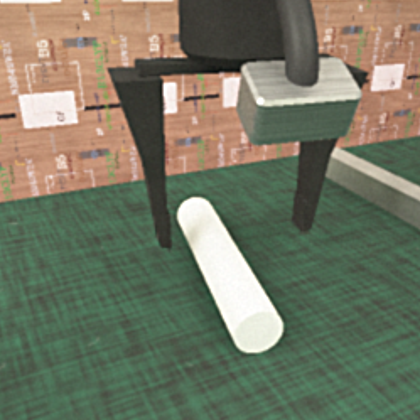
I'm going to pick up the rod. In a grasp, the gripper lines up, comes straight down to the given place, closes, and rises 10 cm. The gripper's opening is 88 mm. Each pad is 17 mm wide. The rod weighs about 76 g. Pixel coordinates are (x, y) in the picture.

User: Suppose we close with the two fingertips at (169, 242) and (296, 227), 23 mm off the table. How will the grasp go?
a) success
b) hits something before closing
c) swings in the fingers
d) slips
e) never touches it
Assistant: d
